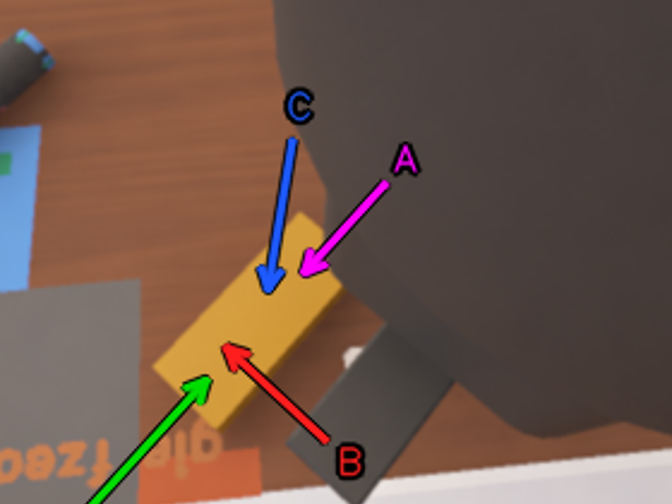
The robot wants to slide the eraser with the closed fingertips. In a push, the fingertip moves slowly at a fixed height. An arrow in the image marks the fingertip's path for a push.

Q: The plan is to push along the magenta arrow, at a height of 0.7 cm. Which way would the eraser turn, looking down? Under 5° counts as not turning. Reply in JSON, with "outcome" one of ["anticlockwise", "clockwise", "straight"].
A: {"outcome": "straight"}
